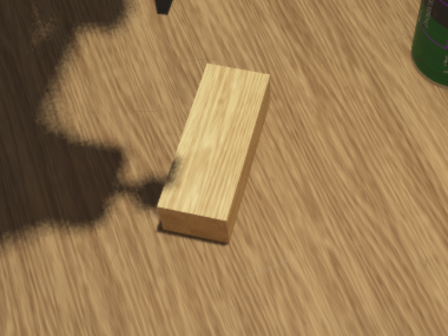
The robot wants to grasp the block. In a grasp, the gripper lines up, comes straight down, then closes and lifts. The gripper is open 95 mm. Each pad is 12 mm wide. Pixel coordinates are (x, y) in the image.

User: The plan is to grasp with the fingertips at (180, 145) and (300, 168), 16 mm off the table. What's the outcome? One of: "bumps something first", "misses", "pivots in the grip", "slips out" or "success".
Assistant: success
